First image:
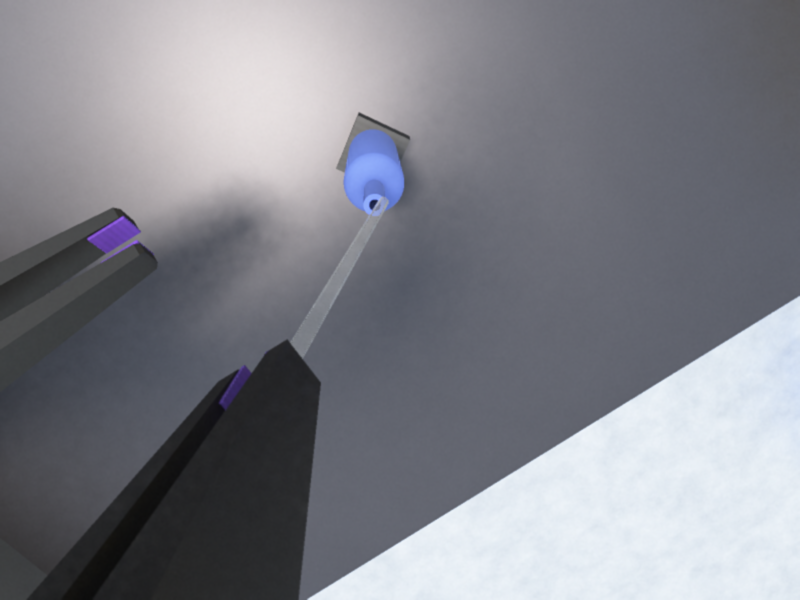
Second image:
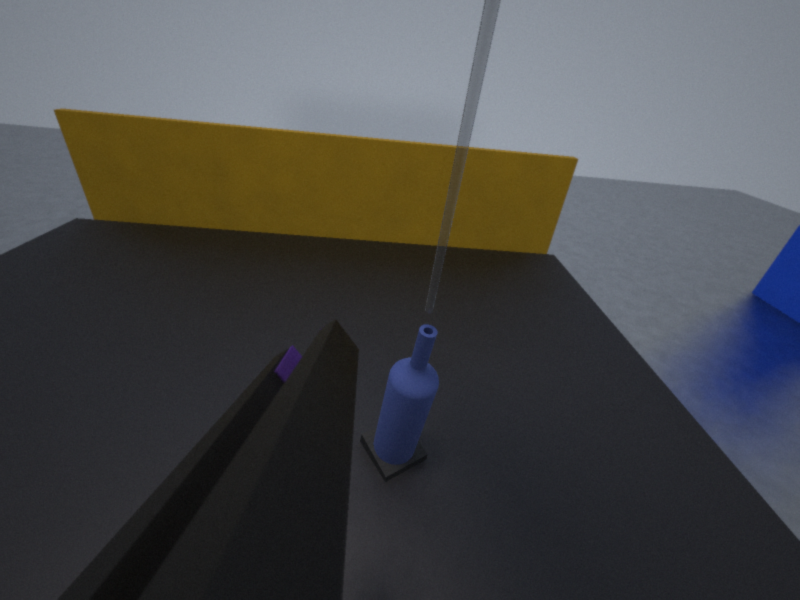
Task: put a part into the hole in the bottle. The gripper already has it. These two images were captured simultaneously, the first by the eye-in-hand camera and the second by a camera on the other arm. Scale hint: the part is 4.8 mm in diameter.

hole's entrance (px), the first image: (374, 205)
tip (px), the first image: (383, 201)
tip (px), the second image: (428, 310)
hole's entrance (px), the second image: (428, 330)
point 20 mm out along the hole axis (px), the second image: (435, 306)
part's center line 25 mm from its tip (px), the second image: (434, 281)
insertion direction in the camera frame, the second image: [-0.16, 0.76, 0.62]
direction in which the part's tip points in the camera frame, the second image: [-0.07, 0.66, 0.75]
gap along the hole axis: 11 mm
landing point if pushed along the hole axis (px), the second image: (425, 323)
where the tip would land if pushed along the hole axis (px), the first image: (383, 195)

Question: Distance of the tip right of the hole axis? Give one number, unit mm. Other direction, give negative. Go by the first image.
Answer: 4

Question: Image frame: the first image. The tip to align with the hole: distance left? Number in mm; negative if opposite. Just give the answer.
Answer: 4

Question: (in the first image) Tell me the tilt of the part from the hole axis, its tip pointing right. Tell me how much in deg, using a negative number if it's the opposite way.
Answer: 11

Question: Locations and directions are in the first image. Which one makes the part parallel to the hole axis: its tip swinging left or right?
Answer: left

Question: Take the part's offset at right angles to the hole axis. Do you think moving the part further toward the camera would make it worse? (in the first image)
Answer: Yes

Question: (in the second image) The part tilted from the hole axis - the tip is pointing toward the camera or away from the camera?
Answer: away

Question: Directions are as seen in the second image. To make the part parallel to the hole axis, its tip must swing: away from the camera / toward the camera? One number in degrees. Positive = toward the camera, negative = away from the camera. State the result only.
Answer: 11

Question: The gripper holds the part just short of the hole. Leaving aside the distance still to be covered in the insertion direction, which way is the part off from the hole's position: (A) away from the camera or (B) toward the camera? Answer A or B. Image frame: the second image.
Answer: A

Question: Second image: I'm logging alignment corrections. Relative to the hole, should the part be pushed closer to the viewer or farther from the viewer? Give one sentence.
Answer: It should be pushed closer to the viewer.
